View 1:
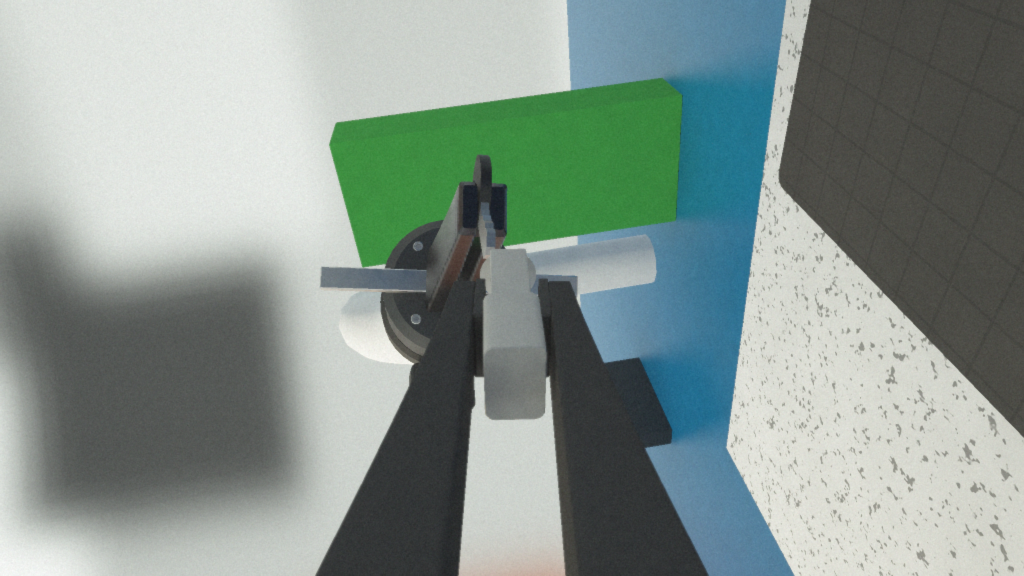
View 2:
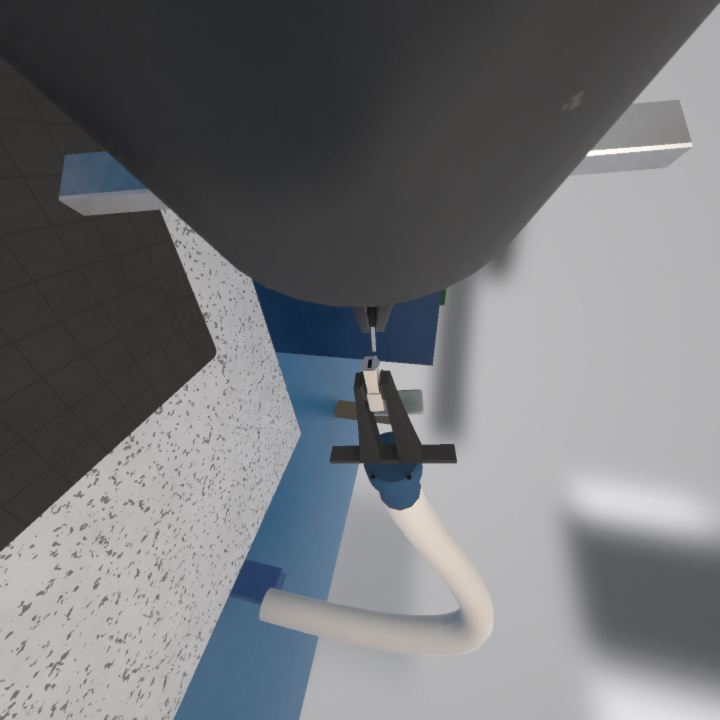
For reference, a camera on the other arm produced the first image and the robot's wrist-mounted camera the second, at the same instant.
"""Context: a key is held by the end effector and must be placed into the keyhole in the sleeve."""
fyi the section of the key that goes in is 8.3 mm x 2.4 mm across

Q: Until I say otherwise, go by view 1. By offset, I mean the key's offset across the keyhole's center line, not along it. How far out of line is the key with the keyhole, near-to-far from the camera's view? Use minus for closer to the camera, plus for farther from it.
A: -1.5 mm
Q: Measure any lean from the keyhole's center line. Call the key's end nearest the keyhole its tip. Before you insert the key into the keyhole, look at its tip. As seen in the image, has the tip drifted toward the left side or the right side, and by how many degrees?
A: The right side, 5 degrees
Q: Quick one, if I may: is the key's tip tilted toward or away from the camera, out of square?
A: Away
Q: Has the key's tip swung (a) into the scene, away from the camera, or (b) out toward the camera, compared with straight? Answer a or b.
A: a
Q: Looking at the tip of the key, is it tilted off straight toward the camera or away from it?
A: Away
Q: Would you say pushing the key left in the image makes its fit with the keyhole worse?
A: Yes
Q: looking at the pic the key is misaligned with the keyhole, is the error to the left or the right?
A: to the left
